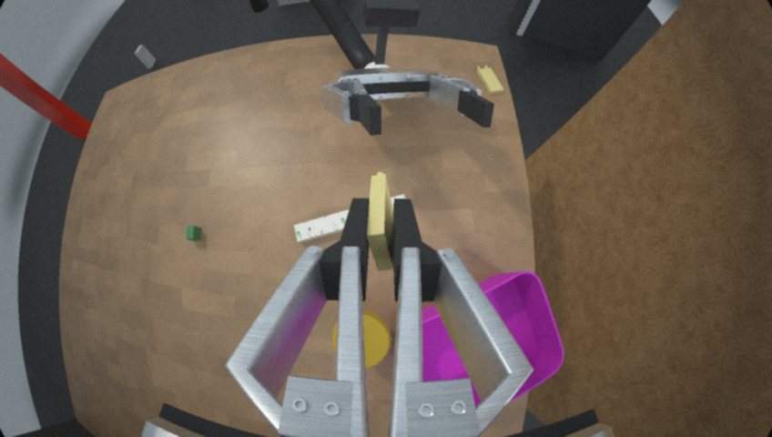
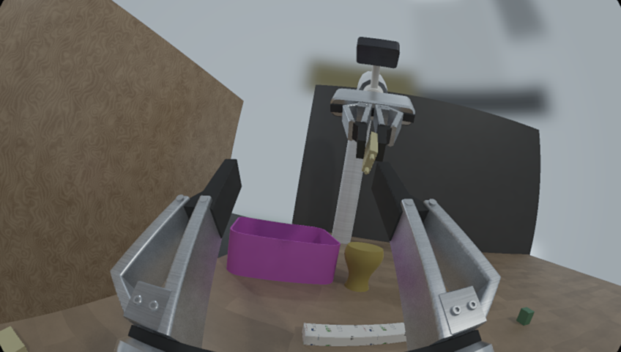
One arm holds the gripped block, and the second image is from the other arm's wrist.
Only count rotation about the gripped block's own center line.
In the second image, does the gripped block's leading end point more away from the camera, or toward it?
toward
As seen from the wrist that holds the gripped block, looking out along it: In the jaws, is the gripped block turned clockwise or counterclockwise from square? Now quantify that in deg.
counterclockwise, 12°
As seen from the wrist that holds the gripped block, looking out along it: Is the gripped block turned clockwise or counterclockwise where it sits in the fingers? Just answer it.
counterclockwise
